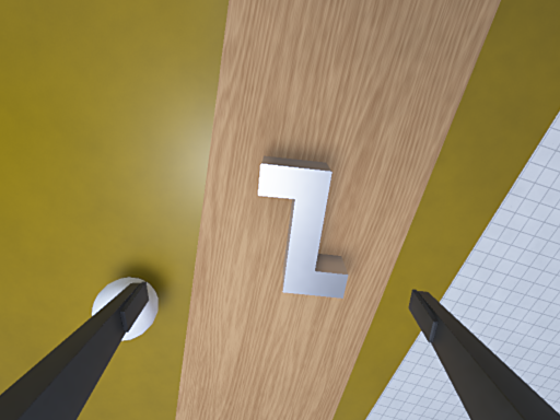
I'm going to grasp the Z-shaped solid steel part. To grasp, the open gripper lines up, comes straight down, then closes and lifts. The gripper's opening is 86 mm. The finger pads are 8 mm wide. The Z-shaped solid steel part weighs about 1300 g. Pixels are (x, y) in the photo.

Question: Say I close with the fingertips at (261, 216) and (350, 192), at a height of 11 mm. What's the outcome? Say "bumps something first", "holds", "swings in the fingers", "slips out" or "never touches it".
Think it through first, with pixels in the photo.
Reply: Way in: clear.
The fingers overlap it by 23 mm from their tips.
Width at the pads: 31 mm
Once gripped, the pads press on it about 20° from head-on.
Weight: about 1300 g
Center of mass: (304, 228), 22 mm horizontally from the middle of where it's gripped
That's more twist than the pads can resist.
Answer: swings in the fingers
